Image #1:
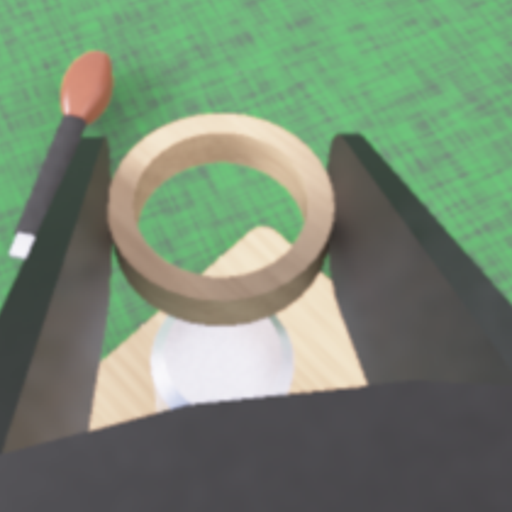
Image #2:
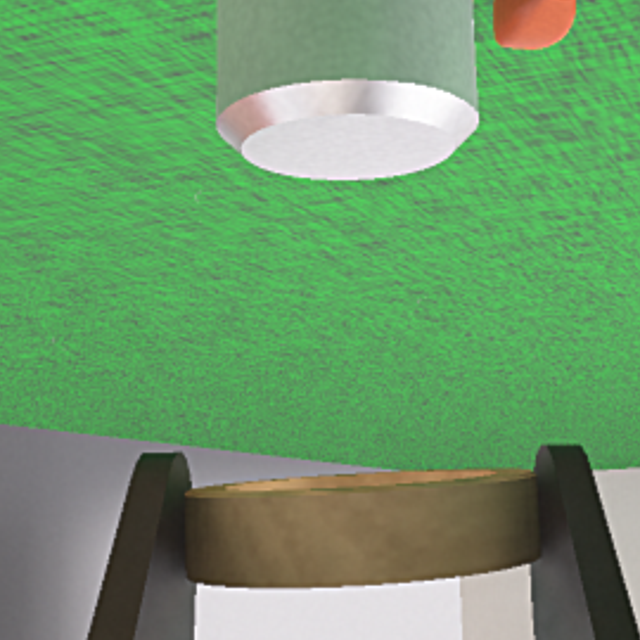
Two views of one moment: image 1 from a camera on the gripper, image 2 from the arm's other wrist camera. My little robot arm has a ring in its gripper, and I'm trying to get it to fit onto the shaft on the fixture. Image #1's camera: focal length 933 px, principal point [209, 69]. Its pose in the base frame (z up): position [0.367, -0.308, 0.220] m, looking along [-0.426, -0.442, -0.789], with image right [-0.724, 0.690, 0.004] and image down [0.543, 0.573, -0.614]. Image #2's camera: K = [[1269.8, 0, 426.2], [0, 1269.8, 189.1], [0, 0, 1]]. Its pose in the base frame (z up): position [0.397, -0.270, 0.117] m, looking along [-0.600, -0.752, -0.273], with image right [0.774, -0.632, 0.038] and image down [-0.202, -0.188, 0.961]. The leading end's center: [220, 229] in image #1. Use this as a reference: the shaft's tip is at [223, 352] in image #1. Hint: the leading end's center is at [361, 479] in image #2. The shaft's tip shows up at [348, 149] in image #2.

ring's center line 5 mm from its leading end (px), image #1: [220, 207]
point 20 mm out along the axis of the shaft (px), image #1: [225, 295]
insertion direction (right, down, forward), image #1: [0.00, 0.61, 0.79]
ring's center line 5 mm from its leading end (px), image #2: [364, 543]
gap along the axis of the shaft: 26 mm
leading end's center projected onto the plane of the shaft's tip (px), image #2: [354, 172]
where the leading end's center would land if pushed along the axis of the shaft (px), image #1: [218, 310]

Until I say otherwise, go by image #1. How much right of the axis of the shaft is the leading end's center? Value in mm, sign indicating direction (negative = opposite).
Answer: -1

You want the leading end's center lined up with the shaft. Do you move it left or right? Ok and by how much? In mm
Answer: right, 1 mm

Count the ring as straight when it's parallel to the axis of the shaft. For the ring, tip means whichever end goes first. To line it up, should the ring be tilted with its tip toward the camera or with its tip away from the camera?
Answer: Tilt it 5.5° with its tip away from the camera.

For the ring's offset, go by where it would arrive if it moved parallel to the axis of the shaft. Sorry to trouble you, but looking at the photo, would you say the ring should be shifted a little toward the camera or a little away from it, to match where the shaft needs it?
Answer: toward

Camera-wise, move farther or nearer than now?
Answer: Nearer

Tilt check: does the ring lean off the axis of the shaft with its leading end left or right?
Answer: right

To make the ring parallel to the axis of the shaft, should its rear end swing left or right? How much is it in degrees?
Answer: right, 1.5 deg
